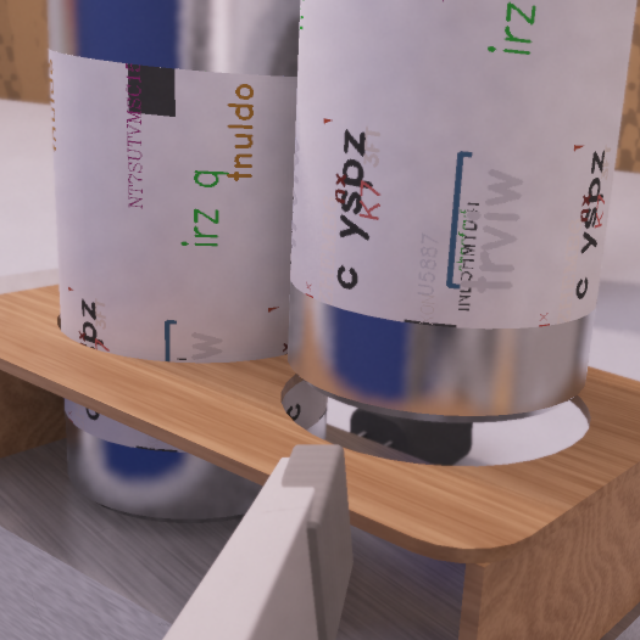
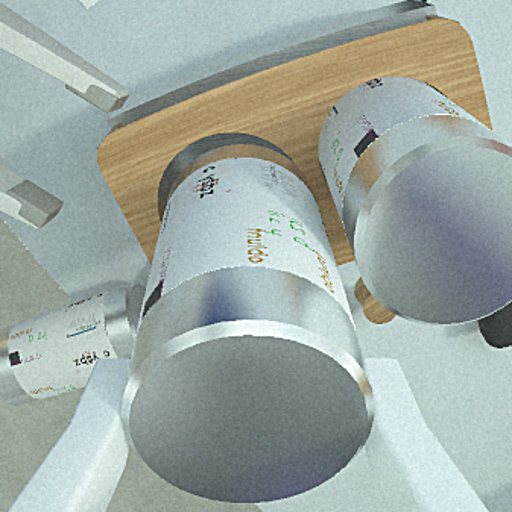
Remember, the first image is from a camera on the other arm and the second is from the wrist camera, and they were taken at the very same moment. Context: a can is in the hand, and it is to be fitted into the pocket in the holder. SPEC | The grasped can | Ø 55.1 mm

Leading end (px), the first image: [437, 372]
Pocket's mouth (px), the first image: [438, 400]
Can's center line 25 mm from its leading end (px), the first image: [449, 240]
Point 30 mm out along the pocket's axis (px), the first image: [451, 240]
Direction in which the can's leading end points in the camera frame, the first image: [-0.10, 0.95, 0.30]
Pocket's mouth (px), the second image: [231, 204]
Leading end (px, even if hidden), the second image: [241, 212]
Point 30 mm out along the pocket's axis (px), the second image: [230, 238]
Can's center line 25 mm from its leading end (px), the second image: [242, 243]
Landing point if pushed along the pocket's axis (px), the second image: [241, 208]
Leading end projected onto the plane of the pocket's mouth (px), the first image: [436, 392]
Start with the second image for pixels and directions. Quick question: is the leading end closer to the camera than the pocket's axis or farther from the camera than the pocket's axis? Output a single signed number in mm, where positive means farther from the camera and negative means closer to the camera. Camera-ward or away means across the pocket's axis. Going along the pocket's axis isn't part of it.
1.7
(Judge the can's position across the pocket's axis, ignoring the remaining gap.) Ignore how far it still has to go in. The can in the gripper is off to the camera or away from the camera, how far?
Away from the camera, 1.7 mm.
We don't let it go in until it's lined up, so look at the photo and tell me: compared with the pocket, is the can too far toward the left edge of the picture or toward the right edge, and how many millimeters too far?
Toward the right edge, 3.6 mm
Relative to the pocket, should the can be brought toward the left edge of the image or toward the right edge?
It should be brought toward the left edge.
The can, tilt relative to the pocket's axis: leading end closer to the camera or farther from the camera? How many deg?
1° closer
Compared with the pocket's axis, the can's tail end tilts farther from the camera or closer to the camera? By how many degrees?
1° farther
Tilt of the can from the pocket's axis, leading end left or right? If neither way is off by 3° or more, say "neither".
neither
